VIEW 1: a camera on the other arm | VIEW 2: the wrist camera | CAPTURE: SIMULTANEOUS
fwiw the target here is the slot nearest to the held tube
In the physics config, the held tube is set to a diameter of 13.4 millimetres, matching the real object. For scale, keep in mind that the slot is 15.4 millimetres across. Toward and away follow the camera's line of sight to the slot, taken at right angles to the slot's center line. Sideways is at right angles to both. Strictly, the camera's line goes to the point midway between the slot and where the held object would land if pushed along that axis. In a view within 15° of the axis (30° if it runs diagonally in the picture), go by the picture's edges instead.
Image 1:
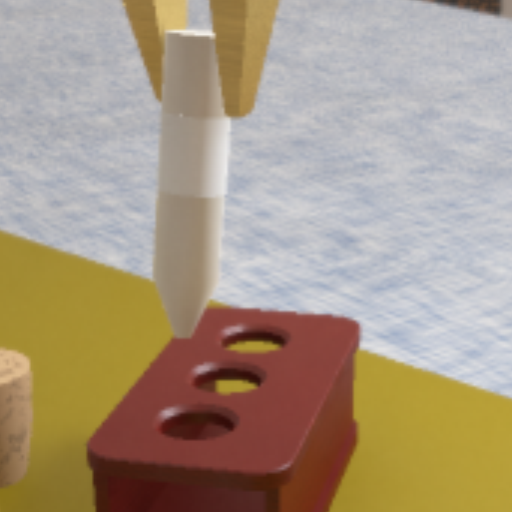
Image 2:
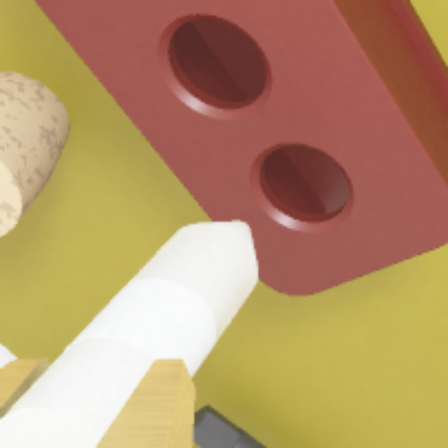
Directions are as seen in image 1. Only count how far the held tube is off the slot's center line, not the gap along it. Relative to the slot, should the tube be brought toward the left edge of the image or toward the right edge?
It should be brought toward the right edge.
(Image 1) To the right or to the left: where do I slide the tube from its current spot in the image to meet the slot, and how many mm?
To the right, 2.2 mm
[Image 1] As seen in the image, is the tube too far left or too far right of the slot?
Too far left
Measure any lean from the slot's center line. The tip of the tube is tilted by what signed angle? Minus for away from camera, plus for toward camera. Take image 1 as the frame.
+6°
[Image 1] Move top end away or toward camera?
toward
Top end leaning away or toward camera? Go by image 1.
away
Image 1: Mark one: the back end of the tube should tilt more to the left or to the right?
left
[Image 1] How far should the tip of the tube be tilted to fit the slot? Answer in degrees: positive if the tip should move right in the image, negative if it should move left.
+6°
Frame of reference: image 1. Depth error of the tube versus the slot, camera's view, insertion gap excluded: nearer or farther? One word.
farther
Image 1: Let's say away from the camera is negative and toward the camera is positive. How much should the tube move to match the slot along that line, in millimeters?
+5.0 mm
